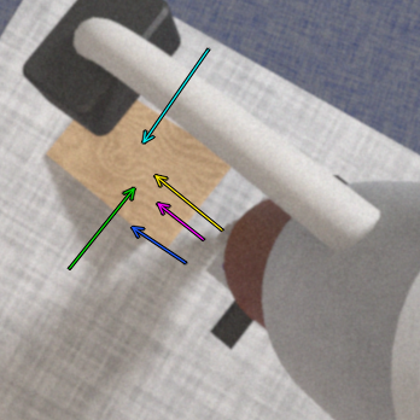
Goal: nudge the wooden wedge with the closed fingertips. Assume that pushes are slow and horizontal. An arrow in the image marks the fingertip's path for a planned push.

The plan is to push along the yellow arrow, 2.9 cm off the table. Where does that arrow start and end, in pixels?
From [222, 230] to [155, 176]

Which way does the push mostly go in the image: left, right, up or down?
left

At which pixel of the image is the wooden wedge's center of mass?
[146, 171]

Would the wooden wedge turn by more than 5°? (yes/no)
no
